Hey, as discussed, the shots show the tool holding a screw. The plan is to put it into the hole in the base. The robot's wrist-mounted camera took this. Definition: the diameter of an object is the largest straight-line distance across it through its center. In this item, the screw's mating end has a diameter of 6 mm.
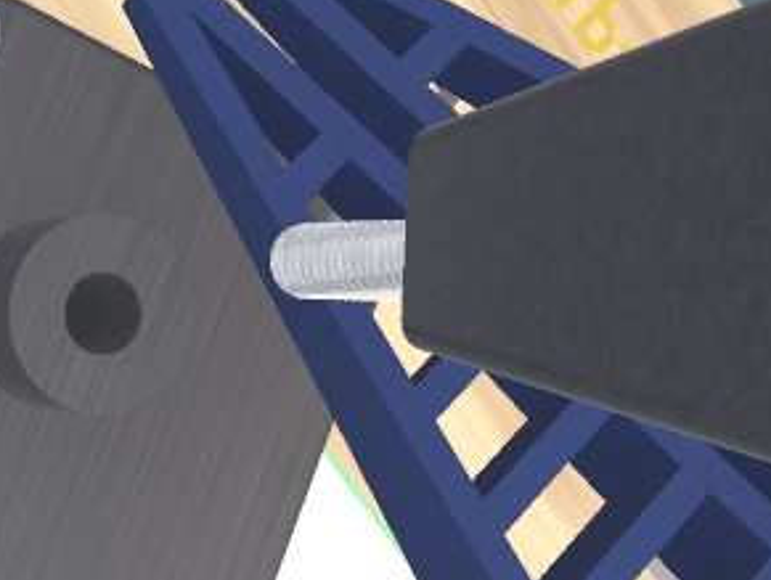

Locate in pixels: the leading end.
(301, 260)

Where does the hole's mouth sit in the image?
(103, 313)

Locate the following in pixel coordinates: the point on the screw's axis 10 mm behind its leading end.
(367, 260)

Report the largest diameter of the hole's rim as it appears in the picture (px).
84

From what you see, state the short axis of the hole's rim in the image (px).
76

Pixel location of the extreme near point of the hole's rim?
(64, 313)

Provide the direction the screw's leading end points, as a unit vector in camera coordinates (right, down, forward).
[-0.45, 0.00, 0.89]

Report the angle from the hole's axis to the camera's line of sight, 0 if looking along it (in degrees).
24

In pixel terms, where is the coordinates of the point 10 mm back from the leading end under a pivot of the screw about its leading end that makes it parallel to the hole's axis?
(366, 259)

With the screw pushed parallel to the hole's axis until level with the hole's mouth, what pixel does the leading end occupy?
(190, 262)

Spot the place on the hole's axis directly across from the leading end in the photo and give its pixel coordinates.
(207, 316)

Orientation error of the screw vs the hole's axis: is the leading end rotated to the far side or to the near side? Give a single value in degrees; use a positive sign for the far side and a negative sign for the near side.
0

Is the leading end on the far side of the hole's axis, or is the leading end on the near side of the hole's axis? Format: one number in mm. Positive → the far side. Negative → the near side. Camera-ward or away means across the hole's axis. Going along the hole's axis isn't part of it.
8.3

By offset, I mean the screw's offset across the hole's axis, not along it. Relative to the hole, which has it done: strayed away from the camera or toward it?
away

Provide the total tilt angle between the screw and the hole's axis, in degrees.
0
